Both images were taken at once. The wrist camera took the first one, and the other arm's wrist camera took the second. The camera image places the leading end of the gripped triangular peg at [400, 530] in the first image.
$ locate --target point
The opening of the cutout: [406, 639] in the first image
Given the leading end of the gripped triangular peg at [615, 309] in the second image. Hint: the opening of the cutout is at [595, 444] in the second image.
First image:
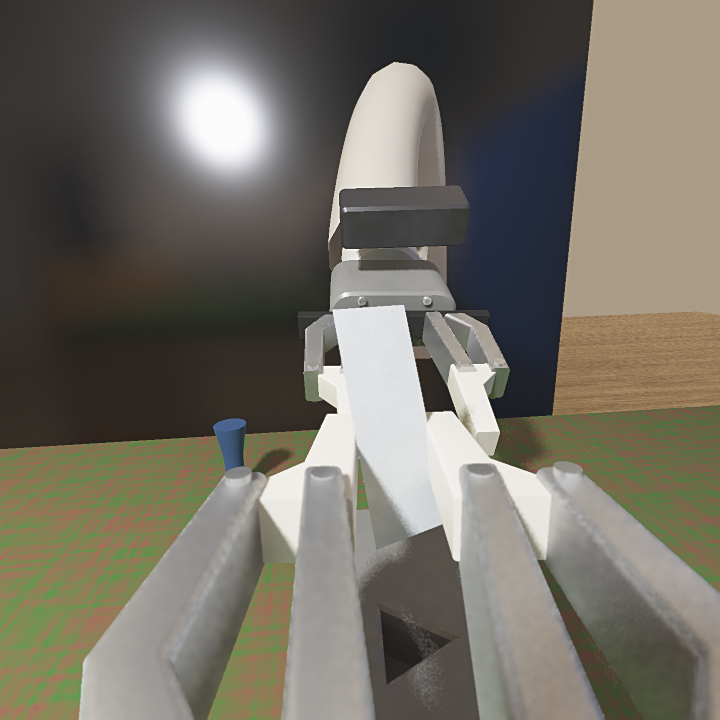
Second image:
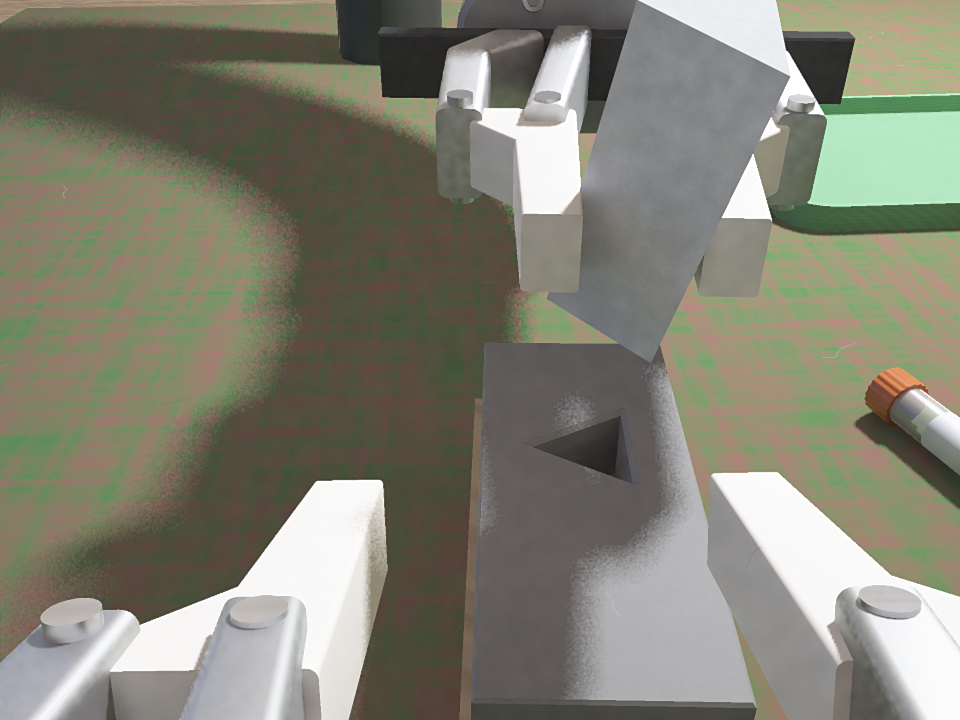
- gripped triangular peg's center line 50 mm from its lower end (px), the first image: [362, 330]
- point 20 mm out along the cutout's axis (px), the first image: [406, 574]
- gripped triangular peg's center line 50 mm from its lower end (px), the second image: [720, 49]
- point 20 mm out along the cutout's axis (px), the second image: [602, 353]
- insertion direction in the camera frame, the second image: [0.01, 0.84, 0.55]
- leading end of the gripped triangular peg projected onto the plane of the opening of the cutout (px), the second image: [602, 453]
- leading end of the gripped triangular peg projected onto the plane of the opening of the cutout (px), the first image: [400, 630]
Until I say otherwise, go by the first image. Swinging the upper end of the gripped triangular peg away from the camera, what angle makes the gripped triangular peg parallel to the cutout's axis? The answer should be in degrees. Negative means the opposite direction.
-19
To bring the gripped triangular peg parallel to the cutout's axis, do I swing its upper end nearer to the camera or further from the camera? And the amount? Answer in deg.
nearer, 19 degrees
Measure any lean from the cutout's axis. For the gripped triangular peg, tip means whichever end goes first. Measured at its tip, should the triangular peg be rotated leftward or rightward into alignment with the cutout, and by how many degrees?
Leftward, 11°
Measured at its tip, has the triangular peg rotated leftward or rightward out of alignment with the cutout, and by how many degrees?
Rightward, 11°
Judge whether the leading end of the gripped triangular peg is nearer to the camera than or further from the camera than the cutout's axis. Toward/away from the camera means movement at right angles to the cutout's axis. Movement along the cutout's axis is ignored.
further
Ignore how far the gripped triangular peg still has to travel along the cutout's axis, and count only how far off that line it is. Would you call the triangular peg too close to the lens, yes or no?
No
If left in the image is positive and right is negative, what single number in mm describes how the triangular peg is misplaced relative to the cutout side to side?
+1.5 mm
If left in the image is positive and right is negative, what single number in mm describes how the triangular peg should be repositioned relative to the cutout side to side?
-1.5 mm
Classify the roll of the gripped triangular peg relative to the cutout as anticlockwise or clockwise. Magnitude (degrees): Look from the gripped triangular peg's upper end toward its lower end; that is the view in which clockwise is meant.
clockwise, 2 degrees
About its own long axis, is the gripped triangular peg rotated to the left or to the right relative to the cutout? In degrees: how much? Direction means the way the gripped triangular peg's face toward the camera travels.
left, 2 degrees
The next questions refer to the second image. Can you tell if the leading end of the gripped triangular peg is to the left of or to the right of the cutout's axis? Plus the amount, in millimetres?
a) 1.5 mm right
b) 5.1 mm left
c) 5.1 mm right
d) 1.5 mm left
a
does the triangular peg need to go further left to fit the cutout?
yes
